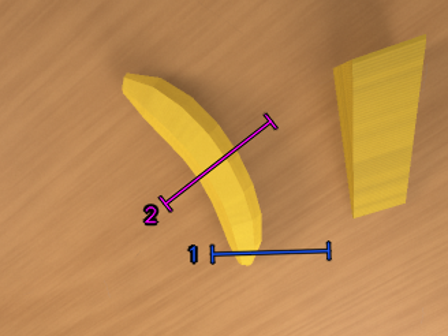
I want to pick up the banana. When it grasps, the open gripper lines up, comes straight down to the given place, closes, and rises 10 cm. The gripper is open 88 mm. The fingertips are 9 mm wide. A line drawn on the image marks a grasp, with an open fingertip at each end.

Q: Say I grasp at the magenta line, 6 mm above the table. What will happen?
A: It's held firmly, and lifts cleanly.
